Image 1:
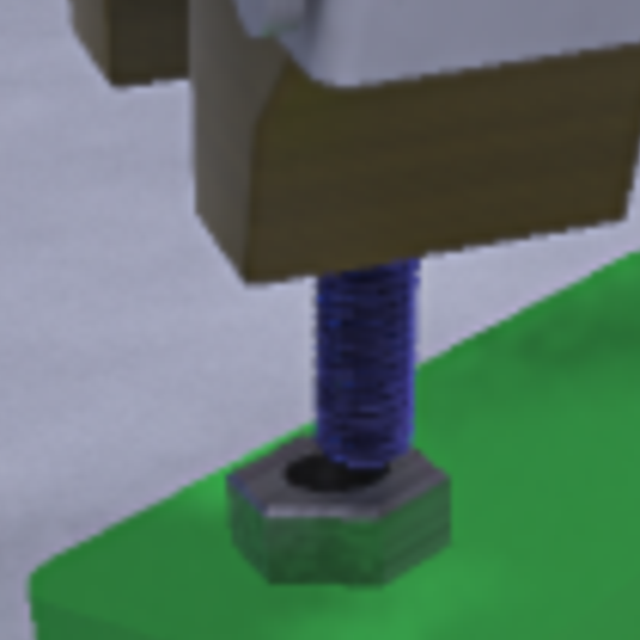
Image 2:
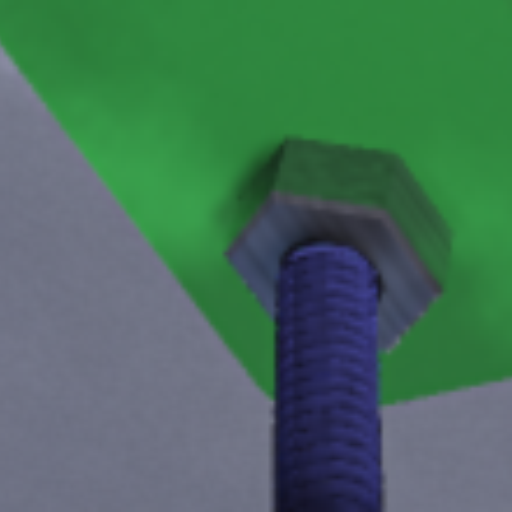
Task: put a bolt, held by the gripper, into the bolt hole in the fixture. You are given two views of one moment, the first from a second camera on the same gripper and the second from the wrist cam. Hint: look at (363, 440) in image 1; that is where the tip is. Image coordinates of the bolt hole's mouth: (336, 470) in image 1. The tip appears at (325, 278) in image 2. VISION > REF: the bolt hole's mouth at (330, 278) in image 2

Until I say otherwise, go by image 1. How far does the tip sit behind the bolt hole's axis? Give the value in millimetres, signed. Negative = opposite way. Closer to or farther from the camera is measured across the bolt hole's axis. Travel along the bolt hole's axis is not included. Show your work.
Image 1: tip at (363, 440), bolt hole at (336, 470)
Image 2: tip at (325, 278), bolt hole at (330, 278)
Let g be the gap along the axis, d the offset away from image 1's camera, and s the offset to the right in image 1
s ≈ 1.7 mm
In image 1 it looks 1.7 mm out along the axis: 0.92 g + 0.38 d = 1.7
In image 2 it looks -0.3 mm across the axis (right is positive): -0.98 d + 0.17 s = -0.3
Solving: g = 1.6 mm, d = 0.6 mm
Answer: 0.6
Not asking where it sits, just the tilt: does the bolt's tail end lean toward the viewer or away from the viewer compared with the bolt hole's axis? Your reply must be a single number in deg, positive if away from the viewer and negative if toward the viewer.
-11
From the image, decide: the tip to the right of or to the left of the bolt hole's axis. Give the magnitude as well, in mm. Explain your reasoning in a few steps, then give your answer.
Tip at (363, 440), bolt hole at (336, 470)
Gap along the axis ≈ 1.6 mm
Pushed straight in, it lands at (365, 465)
Its miss has a component of 29.1 px to the right
Scale that way ≈ 16.74 px/mm
Offset = 29.1 / 16.74 = 1.7 mm
Answer: Right, 1.7 mm
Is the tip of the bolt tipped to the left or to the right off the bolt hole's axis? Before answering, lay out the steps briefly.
Tip at (363, 440)
10 mm back along its center line: (366, 285)
If it were straight, that would be at (354, 272)
The difference has a component of 11.6 px to the right
At about 17.64 px/mm, that's 11.6 / 17.64 = 0.7 mm
Its tail end leans asin(0.7 / 10) = 4° that way, so its tip points to the left
Answer: Left
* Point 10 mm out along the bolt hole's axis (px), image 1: (325, 305)
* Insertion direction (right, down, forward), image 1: [0.06, 0.83, 0.56]
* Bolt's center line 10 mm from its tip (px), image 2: (327, 438)
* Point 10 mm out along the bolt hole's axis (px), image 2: (296, 431)
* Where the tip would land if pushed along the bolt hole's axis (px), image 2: (330, 255)
